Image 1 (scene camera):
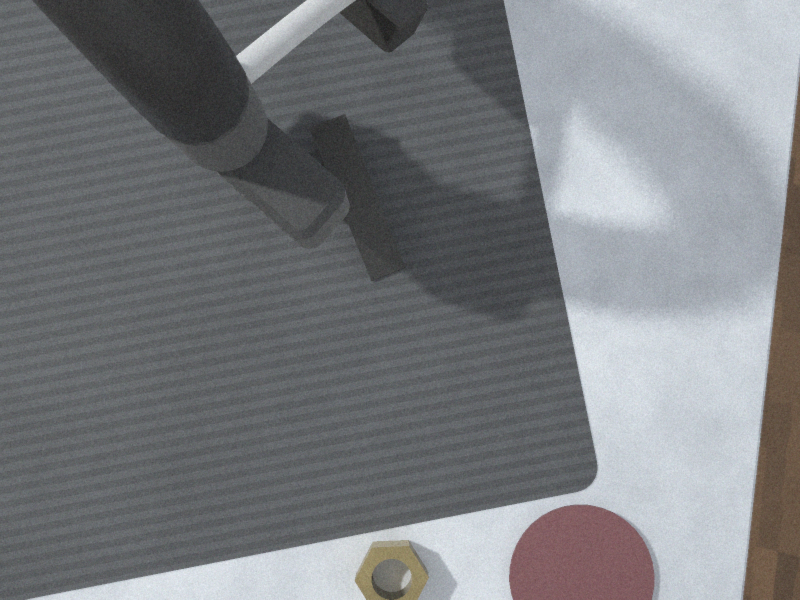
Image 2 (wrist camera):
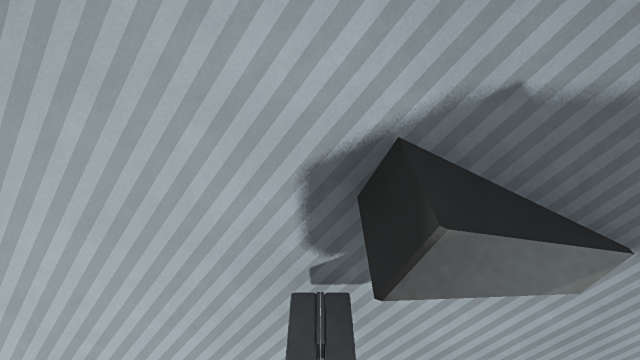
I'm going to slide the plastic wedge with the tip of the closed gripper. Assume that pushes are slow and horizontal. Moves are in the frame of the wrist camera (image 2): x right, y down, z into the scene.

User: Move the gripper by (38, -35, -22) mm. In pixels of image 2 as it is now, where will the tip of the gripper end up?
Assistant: (452, 206)

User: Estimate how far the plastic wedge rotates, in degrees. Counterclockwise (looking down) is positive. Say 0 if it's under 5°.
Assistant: -21
